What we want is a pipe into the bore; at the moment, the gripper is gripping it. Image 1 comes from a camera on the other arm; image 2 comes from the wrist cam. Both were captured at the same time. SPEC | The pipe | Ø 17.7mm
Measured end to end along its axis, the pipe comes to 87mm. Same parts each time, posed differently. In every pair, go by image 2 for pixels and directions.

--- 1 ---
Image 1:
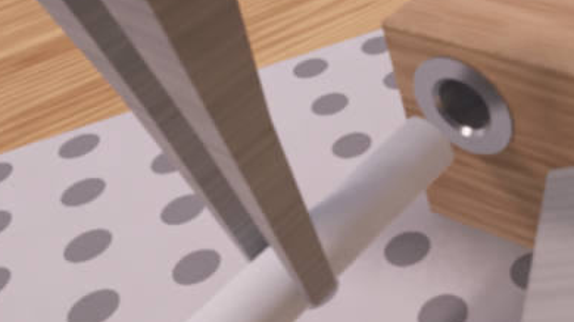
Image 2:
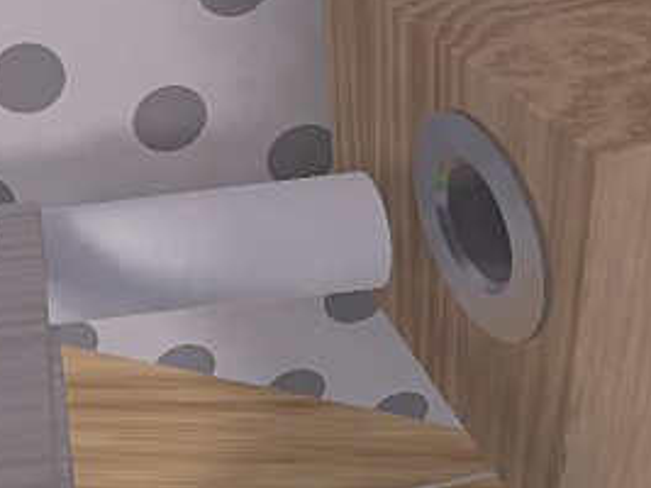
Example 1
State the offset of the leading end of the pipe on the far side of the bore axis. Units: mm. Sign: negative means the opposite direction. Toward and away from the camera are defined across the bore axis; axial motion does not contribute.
+0.7

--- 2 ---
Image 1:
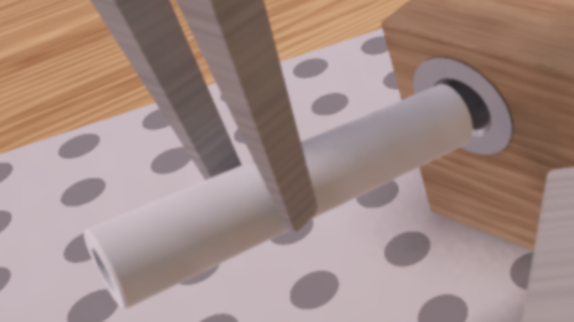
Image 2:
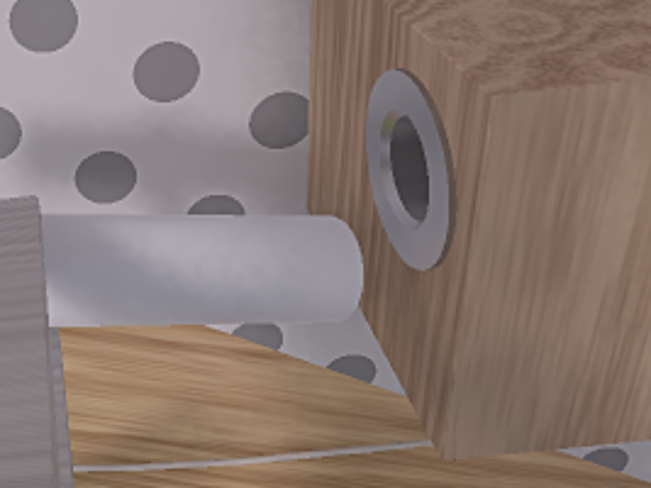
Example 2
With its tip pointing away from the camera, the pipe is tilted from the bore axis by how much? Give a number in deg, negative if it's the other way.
+17
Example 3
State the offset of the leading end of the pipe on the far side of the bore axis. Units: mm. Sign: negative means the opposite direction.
-3.8
